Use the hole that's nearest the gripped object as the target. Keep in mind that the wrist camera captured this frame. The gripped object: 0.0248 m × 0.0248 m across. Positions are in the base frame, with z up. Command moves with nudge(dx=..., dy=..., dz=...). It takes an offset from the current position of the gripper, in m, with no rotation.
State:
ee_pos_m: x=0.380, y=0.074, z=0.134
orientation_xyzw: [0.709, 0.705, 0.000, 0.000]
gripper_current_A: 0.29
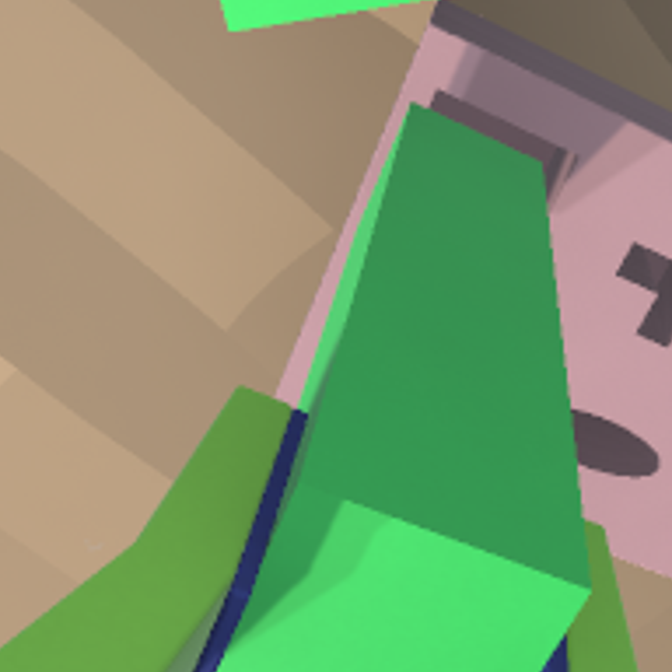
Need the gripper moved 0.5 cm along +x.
nudge(dx=0.005, dy=0.000, dz=0.000)
